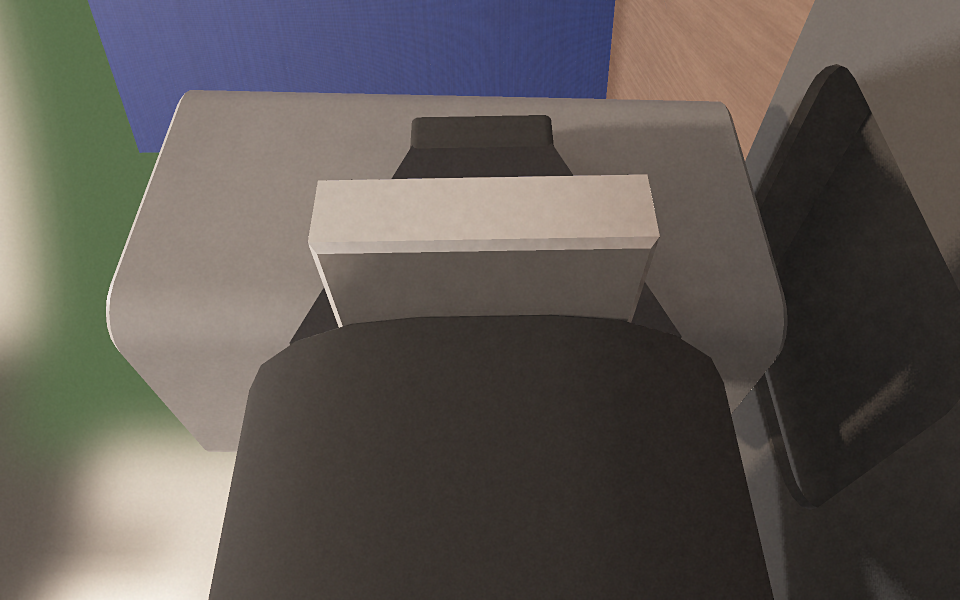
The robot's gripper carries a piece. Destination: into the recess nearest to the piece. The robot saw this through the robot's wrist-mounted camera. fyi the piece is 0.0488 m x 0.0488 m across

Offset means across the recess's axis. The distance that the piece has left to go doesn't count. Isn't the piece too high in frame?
Yes

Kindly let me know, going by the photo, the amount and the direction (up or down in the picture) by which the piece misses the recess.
Up, 2.1 mm

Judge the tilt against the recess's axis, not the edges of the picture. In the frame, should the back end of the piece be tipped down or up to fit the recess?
down

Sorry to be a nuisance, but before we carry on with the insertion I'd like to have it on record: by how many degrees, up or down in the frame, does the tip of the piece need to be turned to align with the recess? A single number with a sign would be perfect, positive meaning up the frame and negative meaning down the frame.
+2°

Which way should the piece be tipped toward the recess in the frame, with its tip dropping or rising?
rising

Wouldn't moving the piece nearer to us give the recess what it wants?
Yes

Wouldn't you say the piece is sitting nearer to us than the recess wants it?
No

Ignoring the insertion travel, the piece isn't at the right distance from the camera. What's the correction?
Bring it closer to the camera.
